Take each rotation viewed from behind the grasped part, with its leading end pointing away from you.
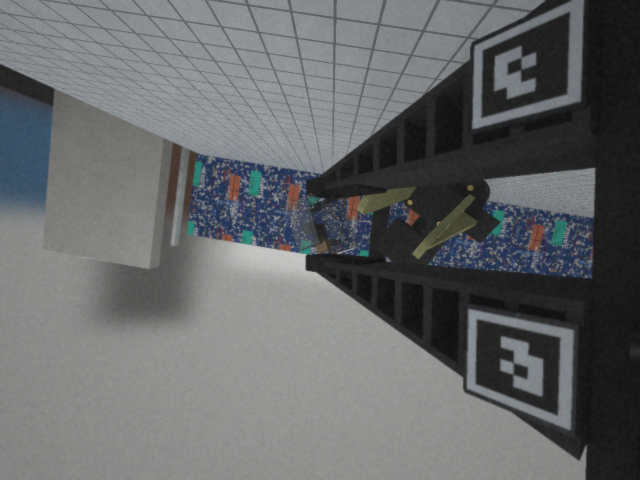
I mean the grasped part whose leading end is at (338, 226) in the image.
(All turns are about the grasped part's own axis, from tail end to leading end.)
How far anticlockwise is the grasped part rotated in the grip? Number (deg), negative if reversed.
19
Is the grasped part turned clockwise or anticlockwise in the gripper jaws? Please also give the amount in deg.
anticlockwise, 19°
